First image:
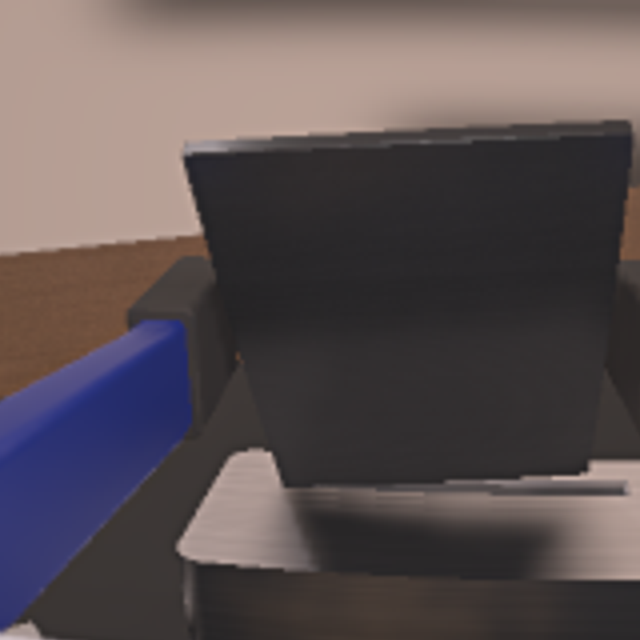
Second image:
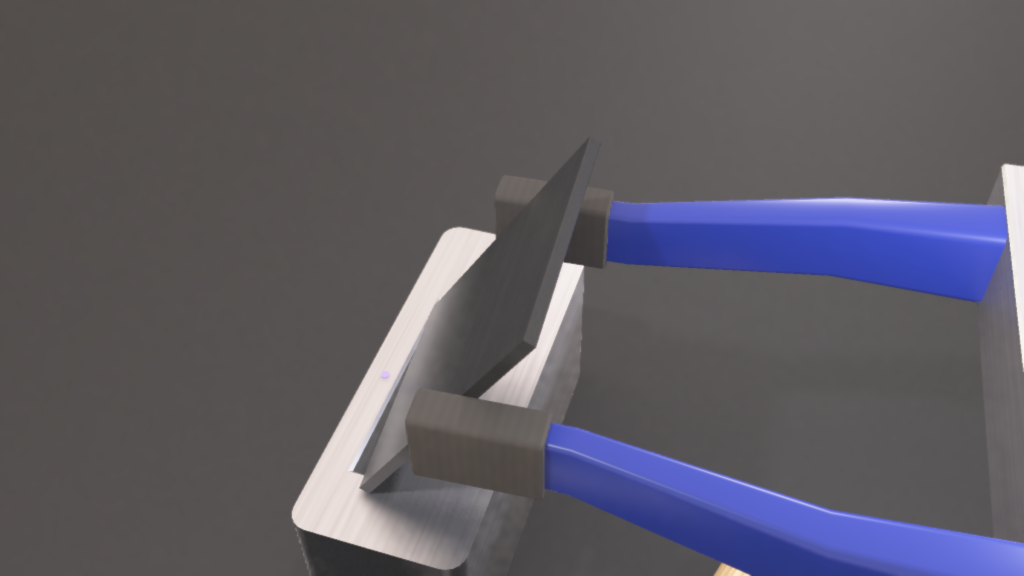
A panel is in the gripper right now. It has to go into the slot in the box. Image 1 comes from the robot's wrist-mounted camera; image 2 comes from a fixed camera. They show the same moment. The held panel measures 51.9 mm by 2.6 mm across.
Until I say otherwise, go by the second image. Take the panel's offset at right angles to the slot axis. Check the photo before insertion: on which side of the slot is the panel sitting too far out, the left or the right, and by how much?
The left, 1.6 mm
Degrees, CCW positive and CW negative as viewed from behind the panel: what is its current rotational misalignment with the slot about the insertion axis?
4.1°
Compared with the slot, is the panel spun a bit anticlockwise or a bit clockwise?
anticlockwise
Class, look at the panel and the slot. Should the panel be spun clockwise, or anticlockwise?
clockwise
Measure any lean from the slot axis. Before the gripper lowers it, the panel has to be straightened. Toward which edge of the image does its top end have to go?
Left
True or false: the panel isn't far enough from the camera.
True
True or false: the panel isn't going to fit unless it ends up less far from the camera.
False
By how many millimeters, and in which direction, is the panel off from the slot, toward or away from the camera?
5.8 mm toward the camera
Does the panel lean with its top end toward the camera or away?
toward
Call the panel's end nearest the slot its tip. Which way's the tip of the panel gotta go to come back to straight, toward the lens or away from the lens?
Toward
